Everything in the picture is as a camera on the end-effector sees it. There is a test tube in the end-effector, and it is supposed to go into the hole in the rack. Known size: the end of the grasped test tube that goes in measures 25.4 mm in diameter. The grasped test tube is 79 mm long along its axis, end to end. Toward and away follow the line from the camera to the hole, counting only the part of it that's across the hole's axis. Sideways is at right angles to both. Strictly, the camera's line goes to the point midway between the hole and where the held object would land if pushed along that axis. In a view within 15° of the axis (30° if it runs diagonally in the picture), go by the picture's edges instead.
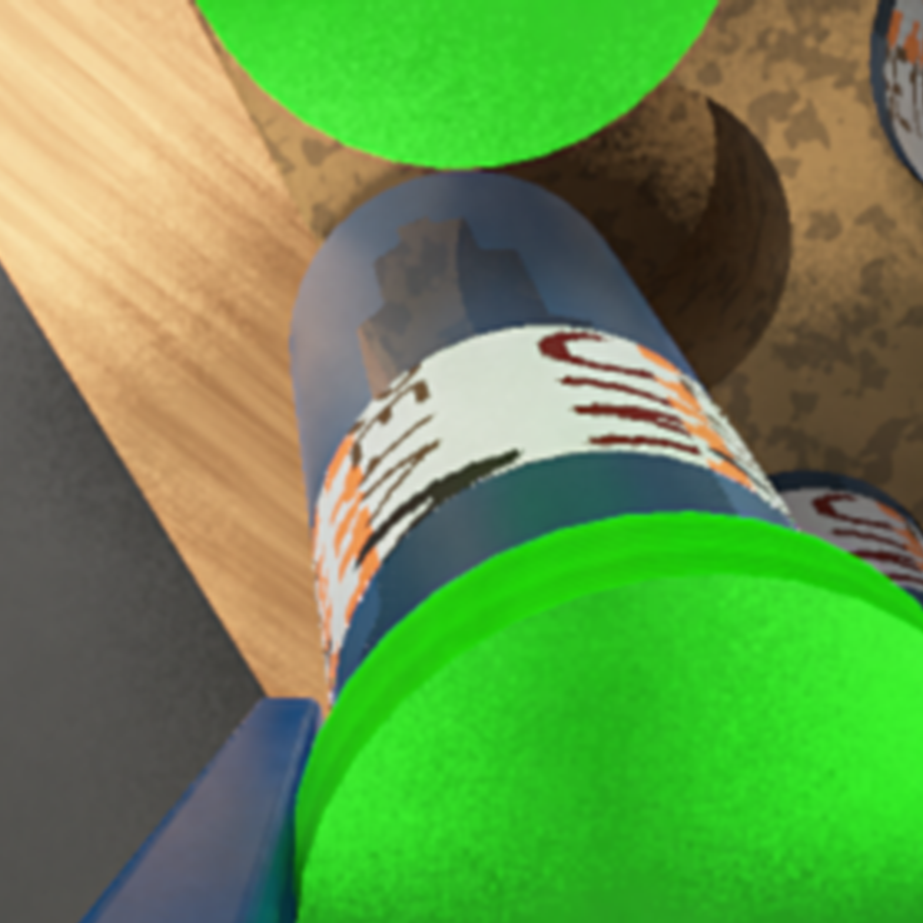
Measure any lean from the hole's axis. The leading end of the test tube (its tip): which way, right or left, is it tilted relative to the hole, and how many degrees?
Left, 2°

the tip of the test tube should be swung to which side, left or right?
right

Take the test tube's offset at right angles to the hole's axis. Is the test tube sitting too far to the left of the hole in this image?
Yes

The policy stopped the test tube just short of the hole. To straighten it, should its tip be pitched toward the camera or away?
Its tip should be pitched away from the camera.

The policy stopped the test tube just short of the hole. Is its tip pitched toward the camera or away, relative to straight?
Its tip is pitched toward the camera.

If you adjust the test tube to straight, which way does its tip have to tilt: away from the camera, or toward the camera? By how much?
Away from the camera, 2 degrees
